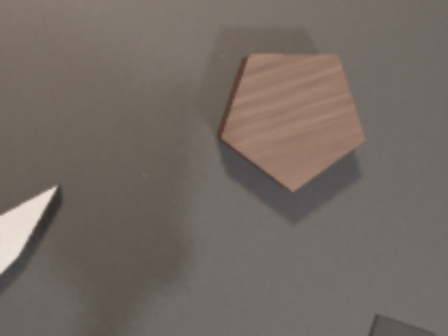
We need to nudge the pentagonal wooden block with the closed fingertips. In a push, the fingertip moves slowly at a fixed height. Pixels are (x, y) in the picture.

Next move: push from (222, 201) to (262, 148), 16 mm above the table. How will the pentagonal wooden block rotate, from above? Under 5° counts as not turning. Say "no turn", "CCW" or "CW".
no turn
